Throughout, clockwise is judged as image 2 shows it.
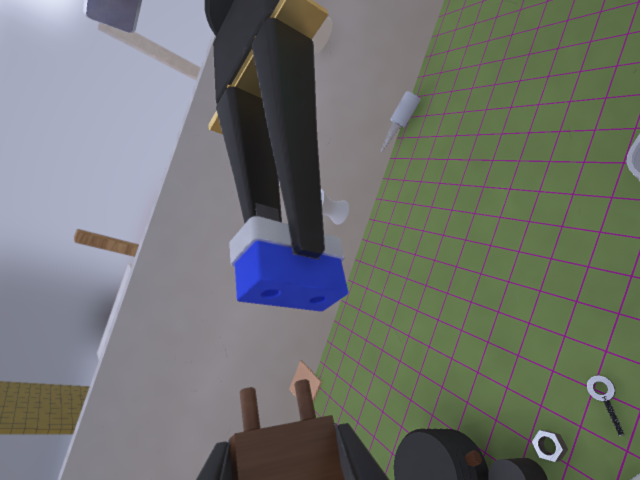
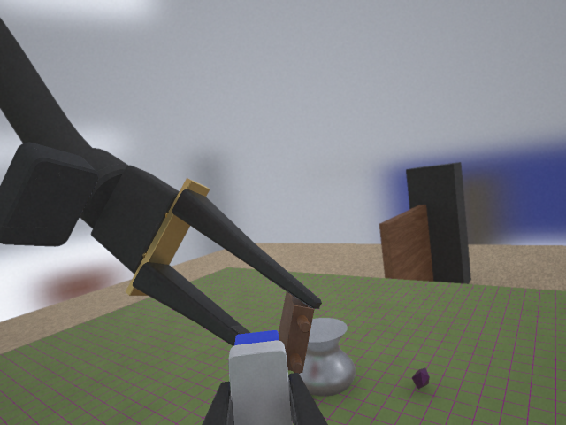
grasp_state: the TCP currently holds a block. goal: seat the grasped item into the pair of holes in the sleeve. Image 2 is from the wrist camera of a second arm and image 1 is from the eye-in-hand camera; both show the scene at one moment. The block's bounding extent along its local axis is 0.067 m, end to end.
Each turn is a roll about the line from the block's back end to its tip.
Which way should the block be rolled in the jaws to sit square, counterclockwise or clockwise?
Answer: Clockwise
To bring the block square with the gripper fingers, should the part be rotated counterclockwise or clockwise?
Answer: Clockwise
